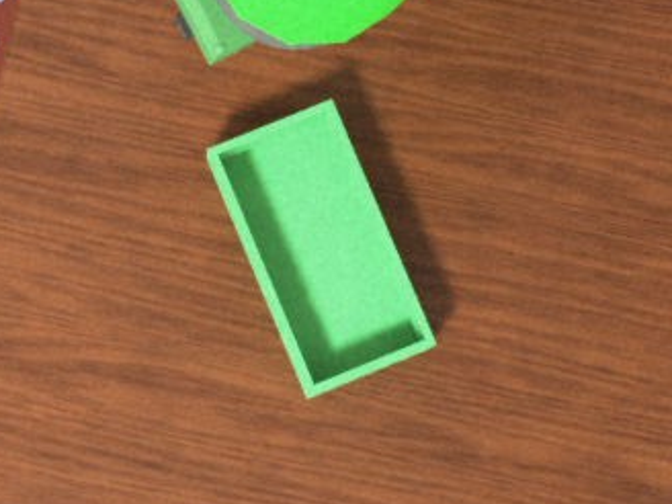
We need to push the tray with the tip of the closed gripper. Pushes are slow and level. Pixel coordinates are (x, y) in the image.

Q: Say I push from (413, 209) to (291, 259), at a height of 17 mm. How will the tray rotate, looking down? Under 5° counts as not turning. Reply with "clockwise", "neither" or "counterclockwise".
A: neither
